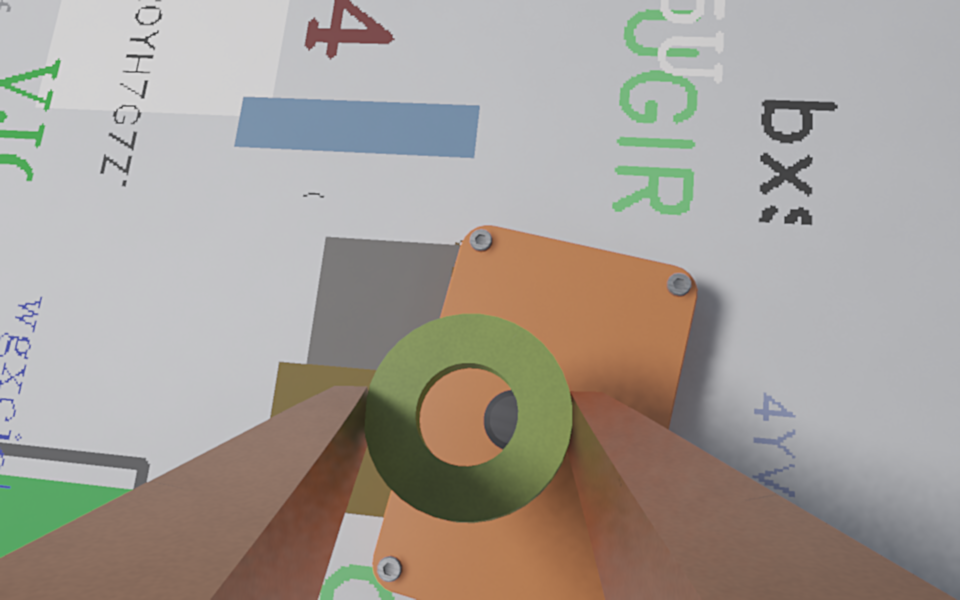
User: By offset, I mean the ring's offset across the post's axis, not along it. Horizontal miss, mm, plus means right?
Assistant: -9.0 mm
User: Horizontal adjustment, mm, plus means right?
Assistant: 9.0 mm
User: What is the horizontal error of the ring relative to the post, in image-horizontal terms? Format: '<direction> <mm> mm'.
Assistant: left 9.0 mm
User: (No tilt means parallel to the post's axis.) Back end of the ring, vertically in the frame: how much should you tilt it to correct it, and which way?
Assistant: 5.8°, down
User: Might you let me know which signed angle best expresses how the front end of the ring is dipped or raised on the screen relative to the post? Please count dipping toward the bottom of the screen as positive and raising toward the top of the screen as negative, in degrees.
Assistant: +5.8°
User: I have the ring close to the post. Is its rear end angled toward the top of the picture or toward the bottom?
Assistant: Top
